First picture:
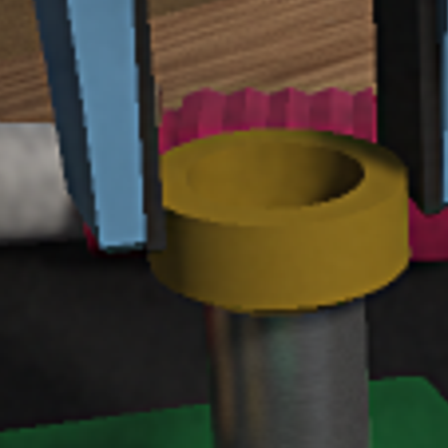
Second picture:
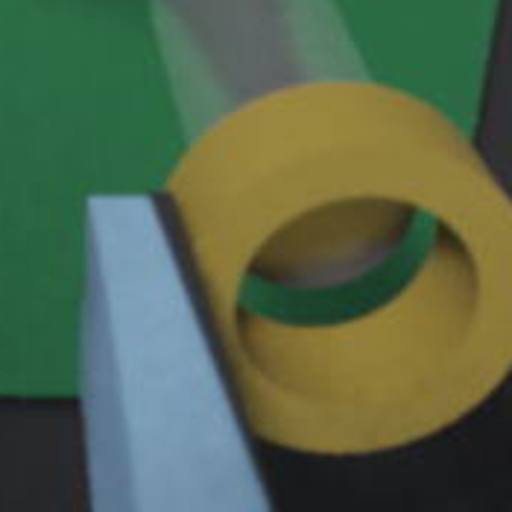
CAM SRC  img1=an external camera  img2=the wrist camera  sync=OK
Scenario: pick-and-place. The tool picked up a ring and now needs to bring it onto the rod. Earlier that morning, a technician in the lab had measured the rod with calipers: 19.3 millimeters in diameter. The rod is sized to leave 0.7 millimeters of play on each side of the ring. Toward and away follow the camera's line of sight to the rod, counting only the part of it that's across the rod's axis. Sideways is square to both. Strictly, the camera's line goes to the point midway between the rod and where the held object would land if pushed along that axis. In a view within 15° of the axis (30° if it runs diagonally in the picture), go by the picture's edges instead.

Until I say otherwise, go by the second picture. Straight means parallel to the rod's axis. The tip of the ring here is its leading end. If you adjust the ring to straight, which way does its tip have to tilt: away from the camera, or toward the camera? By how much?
Toward the camera, 3 degrees
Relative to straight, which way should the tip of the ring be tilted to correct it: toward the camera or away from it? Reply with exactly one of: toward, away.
toward
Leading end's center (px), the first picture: (281, 258)
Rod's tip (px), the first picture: (283, 287)
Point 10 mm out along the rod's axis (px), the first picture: (278, 208)
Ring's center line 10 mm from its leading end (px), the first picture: (276, 180)
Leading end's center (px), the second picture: (322, 231)
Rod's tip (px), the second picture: (313, 203)
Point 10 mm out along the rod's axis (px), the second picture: (340, 273)
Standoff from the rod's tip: 3.6 mm
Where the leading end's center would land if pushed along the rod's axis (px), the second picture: (312, 207)
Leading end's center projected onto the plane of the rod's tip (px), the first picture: (282, 286)
